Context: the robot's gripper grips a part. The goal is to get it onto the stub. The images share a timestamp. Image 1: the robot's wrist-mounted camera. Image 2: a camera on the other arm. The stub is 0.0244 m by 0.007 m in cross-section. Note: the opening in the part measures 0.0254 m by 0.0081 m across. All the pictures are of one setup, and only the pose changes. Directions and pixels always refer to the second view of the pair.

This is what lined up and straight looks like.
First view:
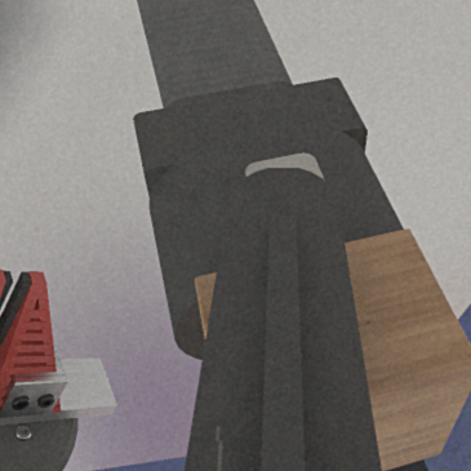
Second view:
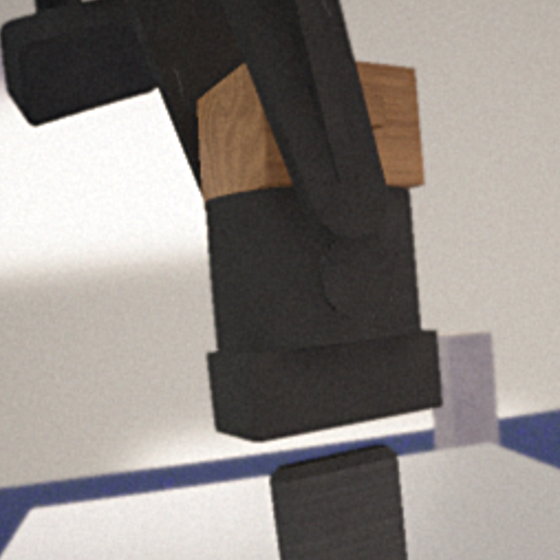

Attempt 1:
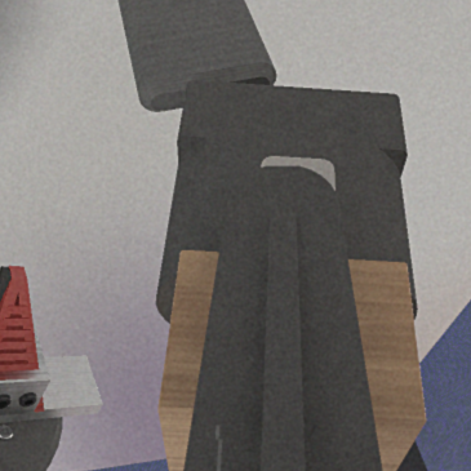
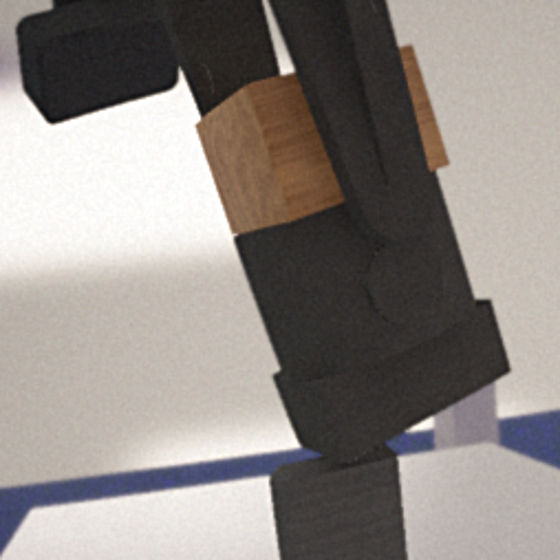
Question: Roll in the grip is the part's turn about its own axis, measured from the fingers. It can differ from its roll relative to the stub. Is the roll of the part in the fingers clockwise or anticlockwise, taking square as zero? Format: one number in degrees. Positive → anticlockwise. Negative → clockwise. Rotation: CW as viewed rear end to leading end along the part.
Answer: -4

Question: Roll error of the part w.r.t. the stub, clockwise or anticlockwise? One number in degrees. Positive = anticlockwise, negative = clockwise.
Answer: -4

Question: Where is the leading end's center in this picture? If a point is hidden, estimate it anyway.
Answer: (406, 408)

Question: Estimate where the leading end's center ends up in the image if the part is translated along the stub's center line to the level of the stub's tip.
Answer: (409, 445)

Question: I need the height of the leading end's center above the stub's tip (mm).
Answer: 6.4 mm
